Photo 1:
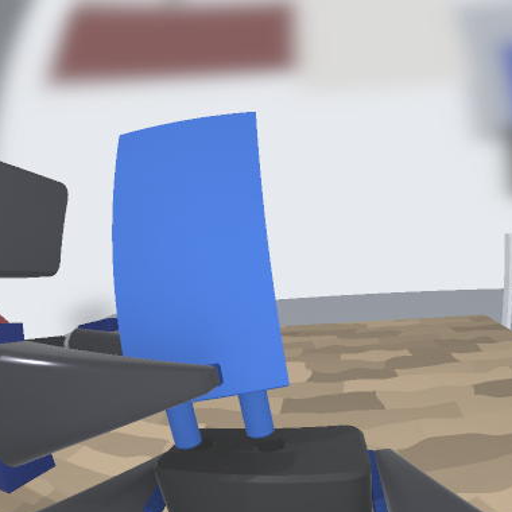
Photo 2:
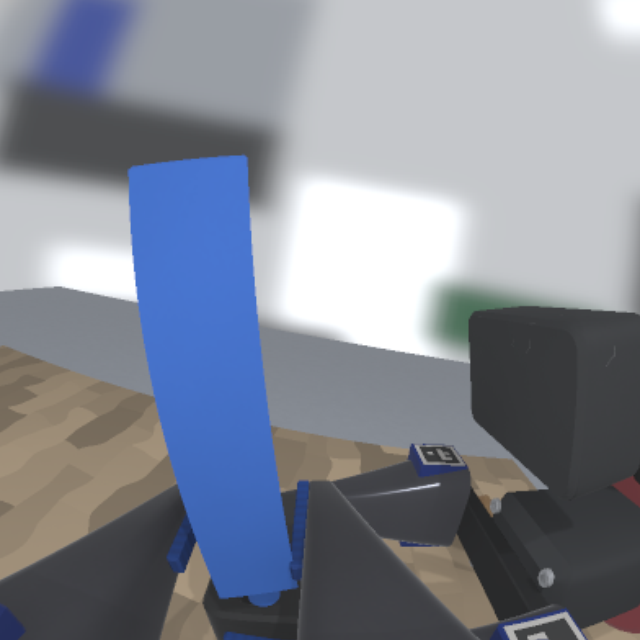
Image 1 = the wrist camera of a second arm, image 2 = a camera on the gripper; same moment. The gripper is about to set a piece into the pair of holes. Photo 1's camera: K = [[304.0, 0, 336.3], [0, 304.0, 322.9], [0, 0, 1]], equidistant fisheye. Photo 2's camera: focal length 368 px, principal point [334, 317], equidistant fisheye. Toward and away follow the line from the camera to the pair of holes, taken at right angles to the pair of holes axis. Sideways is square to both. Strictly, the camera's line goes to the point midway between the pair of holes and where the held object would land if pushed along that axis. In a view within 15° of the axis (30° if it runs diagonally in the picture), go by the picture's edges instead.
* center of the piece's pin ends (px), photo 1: [224, 439]
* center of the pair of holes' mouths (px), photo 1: [233, 444]
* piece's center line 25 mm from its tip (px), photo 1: [202, 335]
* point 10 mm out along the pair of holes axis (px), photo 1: [227, 405]
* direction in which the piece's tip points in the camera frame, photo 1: [0.15, 0.99, 0.04]
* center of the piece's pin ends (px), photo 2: [259, 565]
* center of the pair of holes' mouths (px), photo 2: [259, 563]
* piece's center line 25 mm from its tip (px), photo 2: [238, 480]
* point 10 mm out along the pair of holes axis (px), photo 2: [253, 532]
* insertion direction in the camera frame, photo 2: [0.03, 0.99, 0.12]
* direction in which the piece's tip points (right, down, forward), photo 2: [0.05, 0.98, 0.21]
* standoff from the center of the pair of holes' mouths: 1.3 mm
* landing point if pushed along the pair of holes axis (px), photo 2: [260, 569]
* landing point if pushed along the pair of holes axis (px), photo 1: [225, 444]

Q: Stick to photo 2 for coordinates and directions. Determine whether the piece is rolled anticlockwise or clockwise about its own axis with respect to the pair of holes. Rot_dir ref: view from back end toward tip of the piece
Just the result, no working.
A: anticlockwise

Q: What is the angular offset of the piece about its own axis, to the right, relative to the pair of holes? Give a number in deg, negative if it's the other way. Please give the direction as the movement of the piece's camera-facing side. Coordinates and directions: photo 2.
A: 14

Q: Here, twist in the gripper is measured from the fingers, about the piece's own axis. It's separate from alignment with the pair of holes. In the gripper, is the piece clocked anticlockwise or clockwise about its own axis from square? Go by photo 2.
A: anticlockwise

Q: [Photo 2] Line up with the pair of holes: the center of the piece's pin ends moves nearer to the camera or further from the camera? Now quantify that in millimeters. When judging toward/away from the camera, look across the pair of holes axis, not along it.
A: 2.1 mm further

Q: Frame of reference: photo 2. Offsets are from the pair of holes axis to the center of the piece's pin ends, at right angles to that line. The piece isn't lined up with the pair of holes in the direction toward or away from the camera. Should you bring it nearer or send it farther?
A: Farther

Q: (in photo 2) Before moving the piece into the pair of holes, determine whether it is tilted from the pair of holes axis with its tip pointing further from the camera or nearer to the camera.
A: further
